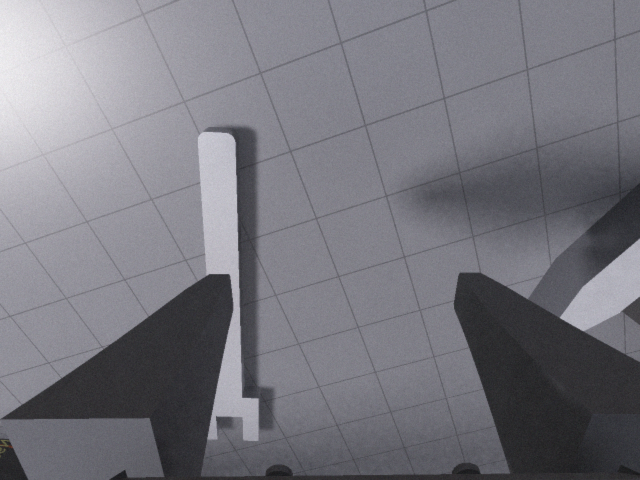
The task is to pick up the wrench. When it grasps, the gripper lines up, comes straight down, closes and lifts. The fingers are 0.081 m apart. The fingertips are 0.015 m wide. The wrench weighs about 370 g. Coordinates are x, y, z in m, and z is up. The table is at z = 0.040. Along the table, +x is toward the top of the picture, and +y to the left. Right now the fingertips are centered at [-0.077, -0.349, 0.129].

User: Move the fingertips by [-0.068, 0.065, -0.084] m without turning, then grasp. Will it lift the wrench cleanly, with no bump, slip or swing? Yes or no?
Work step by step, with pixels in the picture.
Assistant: Open fingertips: [156, 308] and [292, 307]
Their height above the table: 0.006 m
Way in: clear.
The fingers overlap it by 0.005 m from their tips.
Width at the pads: 0.018 m
Once gripped, the pads press on it head-on.
Weight: about 370 g
Center of mass: [226, 323], 0.012 m horizontally from the middle of where it's gripped
The pads can hold that.
Answer: Yes

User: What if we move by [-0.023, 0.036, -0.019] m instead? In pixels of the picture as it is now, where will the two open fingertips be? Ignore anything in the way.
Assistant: [159, 312] and [351, 310]

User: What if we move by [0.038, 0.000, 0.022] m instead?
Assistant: [206, 219] and [497, 218]

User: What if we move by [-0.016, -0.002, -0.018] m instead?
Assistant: [247, 298] and [443, 297]

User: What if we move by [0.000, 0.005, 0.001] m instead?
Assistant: [216, 292] and [441, 290]

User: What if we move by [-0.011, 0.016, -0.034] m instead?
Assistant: [210, 267] and [394, 266]

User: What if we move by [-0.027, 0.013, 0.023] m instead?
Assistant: [188, 394] and [425, 392]

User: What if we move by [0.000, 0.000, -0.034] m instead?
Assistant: [245, 246] and [433, 244]

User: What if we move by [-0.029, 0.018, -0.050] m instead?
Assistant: [218, 284] and [382, 282]
